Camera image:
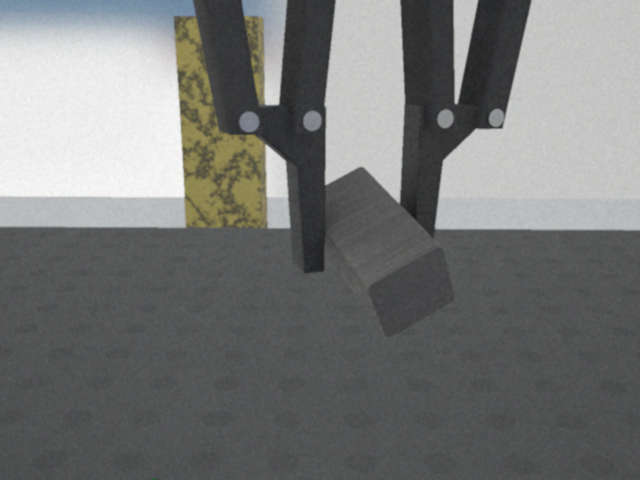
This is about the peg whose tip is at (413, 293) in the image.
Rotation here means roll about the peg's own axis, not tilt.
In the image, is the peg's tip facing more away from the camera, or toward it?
Toward
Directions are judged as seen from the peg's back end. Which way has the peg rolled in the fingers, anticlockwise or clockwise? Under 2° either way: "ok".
Clockwise
